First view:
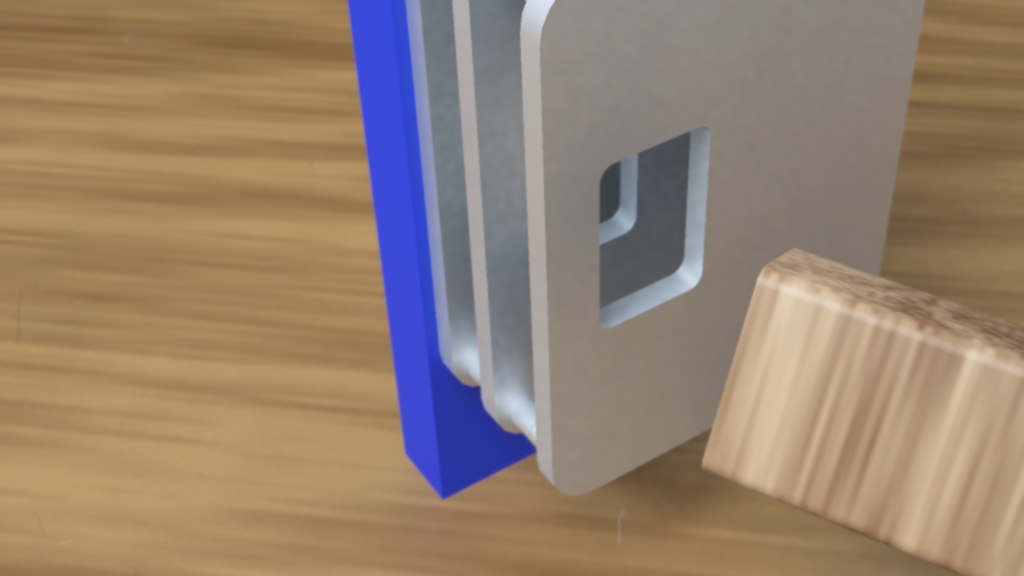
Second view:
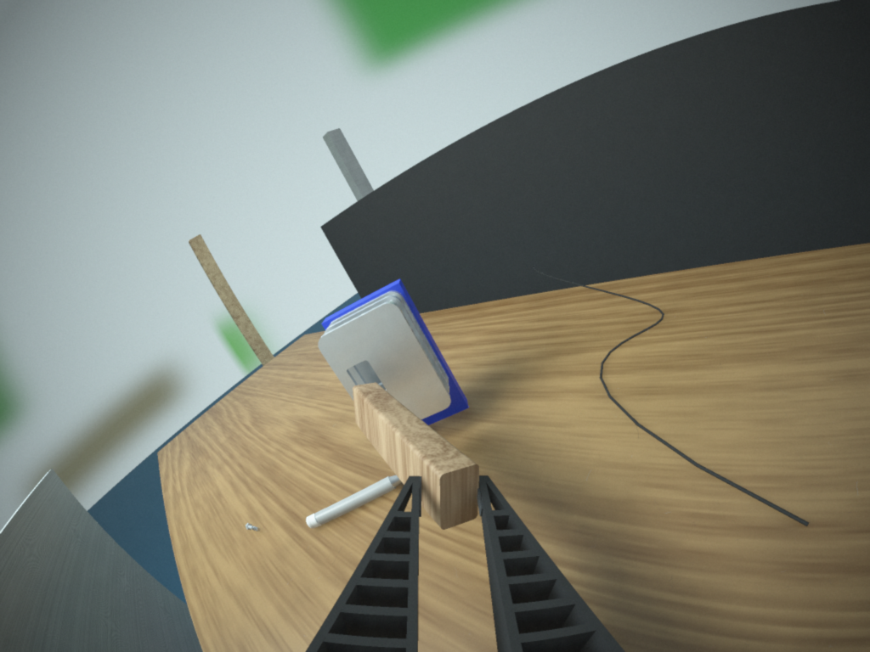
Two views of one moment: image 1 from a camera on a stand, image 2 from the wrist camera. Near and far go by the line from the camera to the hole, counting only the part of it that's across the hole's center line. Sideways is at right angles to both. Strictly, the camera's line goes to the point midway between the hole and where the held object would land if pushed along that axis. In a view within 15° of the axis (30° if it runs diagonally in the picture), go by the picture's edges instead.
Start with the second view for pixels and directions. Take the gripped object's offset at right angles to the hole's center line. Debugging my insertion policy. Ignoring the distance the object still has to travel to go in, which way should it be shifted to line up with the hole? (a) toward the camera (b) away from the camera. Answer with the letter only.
a
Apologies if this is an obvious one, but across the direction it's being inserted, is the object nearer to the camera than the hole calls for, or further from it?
further
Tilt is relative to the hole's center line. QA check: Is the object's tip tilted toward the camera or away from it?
The tip is tilted 19° away from the camera.
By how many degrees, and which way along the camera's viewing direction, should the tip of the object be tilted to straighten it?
19° toward the camera
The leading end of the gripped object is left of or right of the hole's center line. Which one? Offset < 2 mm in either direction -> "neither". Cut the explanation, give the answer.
right
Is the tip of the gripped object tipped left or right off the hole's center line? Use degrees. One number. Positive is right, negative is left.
-21
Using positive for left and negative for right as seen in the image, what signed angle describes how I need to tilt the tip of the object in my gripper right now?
-21°
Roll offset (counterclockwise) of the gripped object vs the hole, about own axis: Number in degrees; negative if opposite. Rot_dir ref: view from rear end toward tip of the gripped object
-28
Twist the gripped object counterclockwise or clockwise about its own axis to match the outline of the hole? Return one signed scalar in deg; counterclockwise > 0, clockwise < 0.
28
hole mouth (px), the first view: [653, 230]
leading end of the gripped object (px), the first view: [749, 357]
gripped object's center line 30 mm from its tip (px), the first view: [964, 438]
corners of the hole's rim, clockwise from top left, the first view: [599, 169], [711, 121], [701, 284], [599, 333]
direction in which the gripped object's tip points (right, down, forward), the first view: [-0.87, -0.33, 0.36]
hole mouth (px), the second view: [366, 380]
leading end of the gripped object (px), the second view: [366, 403]
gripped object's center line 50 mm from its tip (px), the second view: [392, 430]
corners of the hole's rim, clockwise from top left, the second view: [345, 369], [366, 359], [387, 391], [366, 400]
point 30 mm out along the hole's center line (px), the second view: [360, 401]
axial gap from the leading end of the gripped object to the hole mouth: 0.0225 m
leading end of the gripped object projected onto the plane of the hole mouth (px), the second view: [371, 388]
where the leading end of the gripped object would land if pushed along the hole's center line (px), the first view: [650, 270]
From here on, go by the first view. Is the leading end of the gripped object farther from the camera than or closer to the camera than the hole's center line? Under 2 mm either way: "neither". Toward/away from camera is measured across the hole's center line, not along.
farther
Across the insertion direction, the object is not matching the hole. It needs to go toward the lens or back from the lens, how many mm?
Toward the lens, 5.7 mm.
